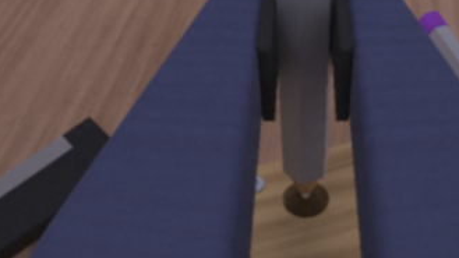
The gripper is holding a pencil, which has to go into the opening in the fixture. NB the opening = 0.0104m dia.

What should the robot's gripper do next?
It's lined up and straight, so slide it straight in.
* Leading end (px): (305, 196)
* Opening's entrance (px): (305, 198)
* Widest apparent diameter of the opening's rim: 47 px
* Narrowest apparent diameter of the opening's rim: 37 px
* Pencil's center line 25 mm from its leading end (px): (305, 127)
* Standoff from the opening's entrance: 1.1 mm
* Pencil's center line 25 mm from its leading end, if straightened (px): (305, 126)
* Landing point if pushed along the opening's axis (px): (305, 198)
